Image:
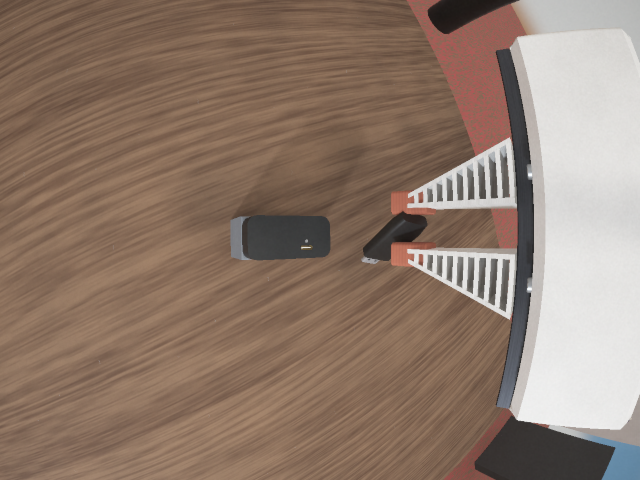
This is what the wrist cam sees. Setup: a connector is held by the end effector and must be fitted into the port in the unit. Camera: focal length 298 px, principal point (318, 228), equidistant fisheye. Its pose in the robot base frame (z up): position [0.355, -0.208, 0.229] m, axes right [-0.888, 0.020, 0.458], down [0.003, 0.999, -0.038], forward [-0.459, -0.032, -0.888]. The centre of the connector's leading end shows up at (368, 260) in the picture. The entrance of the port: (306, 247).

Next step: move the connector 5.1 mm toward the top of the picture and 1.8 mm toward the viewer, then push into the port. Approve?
No. Tilt the connector's back end 28.1° toward the bottom of the picture and 6.0° away from the viewer, pivoting on its leading end. Twist it 14.4° anticlockwise, as seen from its back end. Then make that move, and guide it straight in.

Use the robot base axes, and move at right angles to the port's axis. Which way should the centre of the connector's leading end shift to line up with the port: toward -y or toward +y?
-y

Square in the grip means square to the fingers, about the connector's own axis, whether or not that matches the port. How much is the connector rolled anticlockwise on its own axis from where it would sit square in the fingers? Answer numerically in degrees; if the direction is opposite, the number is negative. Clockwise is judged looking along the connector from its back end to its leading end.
-13.3

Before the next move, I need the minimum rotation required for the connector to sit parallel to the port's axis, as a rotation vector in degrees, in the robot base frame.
[-29, -3, 0]

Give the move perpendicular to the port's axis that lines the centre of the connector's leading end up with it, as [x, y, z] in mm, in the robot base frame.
[1.3, -5.2, 0.0]
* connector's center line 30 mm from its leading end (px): (404, 228)
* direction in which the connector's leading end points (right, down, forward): [-0.35, 0.51, 0.78]
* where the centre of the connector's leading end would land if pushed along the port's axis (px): (308, 255)
